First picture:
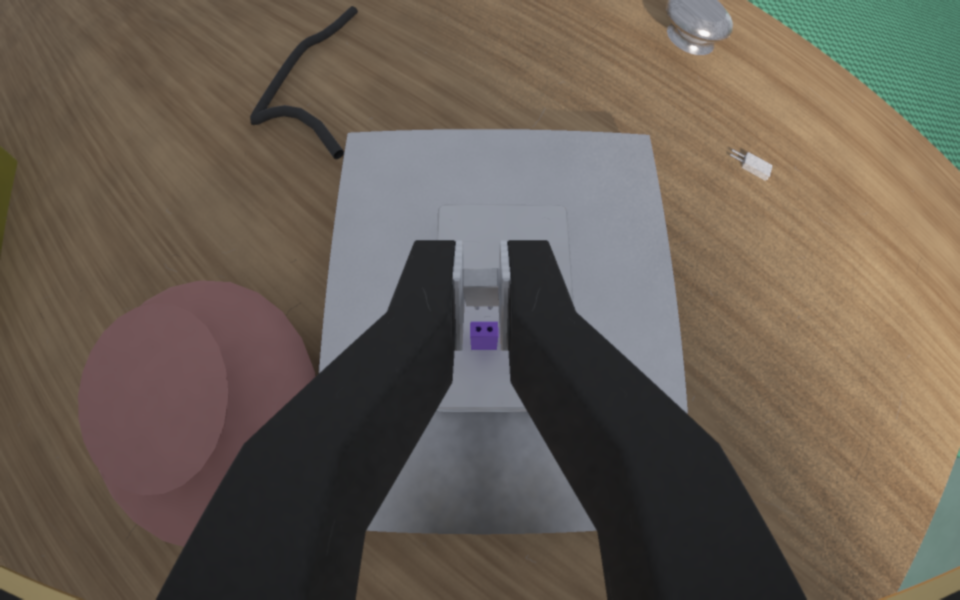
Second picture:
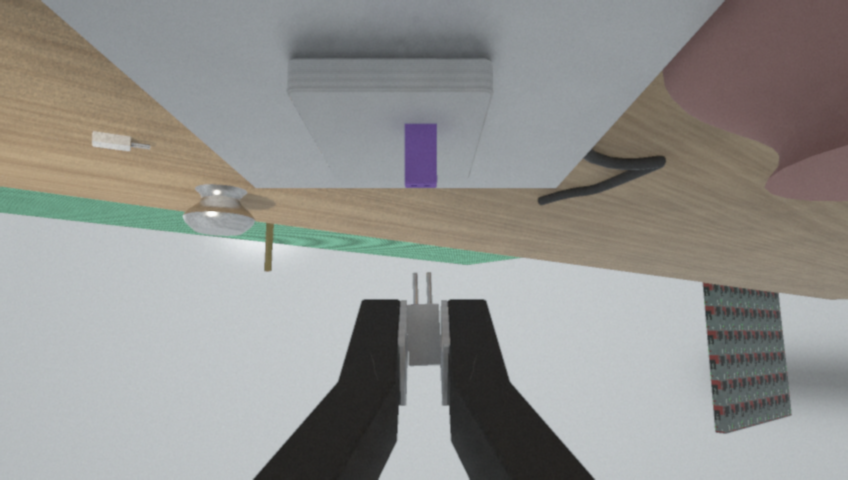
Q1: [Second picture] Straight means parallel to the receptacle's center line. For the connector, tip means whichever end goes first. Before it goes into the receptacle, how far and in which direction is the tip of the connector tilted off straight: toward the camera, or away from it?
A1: 2° away from the camera
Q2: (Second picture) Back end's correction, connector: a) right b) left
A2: b
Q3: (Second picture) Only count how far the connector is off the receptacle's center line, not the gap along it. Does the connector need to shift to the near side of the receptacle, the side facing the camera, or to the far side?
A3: far
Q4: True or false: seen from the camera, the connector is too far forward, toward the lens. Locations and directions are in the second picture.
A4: True
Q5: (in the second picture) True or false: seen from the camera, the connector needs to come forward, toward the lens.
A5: False
